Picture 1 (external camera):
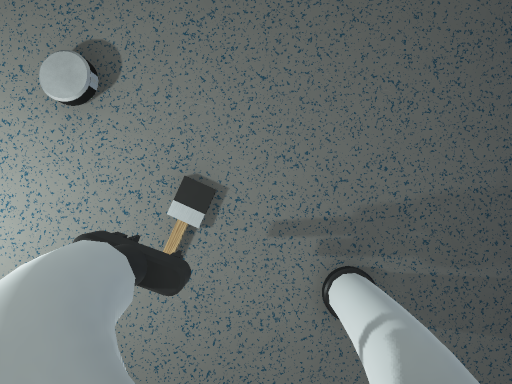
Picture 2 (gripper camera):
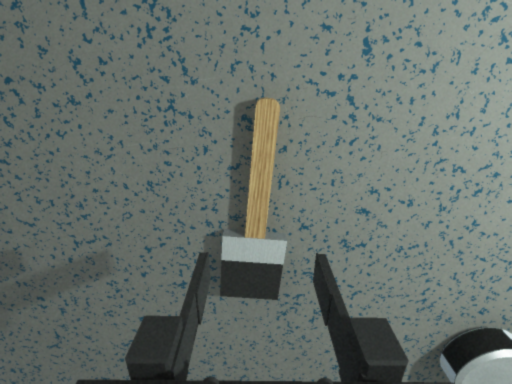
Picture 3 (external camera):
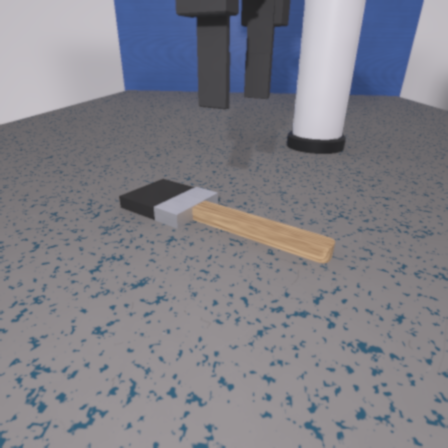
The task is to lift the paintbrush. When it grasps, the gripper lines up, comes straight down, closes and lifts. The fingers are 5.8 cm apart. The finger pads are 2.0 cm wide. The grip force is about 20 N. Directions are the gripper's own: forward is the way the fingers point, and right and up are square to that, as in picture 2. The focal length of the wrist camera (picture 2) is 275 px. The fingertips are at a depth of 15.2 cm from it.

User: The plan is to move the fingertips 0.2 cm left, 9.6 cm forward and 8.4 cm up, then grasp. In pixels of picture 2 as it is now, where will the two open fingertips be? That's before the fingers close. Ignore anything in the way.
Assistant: (221, 95) and (297, 95)

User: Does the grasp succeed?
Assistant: Yes.
